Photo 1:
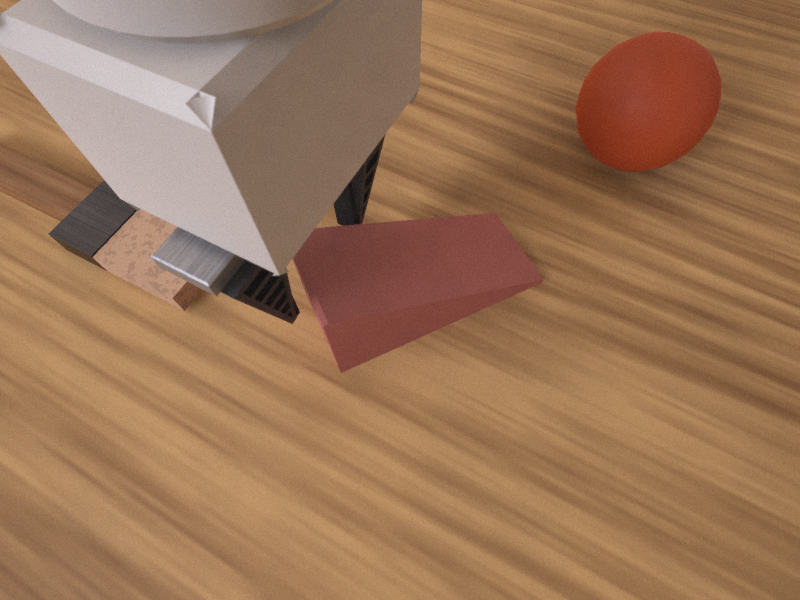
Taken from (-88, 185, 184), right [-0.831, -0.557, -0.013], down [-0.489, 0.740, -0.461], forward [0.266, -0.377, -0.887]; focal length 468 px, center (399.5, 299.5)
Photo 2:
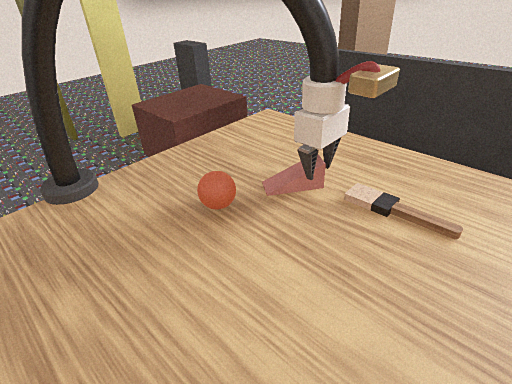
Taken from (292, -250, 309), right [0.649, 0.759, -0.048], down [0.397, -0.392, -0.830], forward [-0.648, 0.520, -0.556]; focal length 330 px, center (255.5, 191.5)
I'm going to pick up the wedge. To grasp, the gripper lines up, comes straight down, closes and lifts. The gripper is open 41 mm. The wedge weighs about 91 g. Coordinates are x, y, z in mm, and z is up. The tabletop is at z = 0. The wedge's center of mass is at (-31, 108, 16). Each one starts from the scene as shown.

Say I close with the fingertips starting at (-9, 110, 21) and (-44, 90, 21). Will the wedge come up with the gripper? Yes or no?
No

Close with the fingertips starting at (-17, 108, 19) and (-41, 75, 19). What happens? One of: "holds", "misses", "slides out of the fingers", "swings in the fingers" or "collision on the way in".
collision on the way in
